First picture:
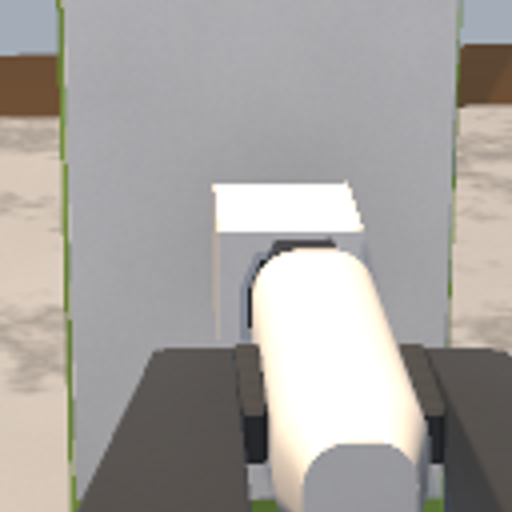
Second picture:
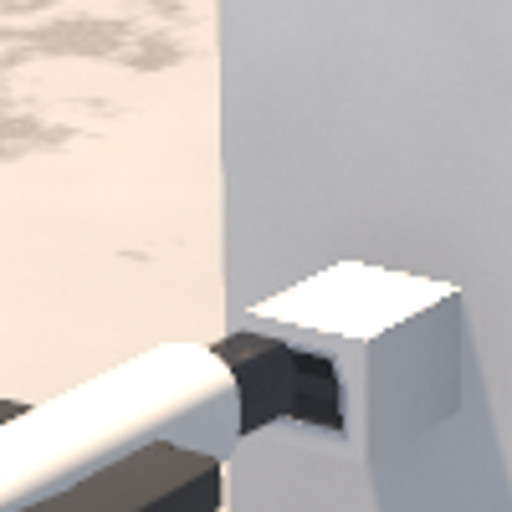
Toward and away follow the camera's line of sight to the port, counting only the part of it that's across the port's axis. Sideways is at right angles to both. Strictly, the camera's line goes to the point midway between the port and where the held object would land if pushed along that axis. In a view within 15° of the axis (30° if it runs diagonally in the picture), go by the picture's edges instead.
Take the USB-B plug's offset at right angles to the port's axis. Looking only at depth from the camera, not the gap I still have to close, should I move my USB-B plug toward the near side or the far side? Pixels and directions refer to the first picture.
Toward the far side.

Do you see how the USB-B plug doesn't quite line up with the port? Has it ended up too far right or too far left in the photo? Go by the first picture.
It's ended up too far right.

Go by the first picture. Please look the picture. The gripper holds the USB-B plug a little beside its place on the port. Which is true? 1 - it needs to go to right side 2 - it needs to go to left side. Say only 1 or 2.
2
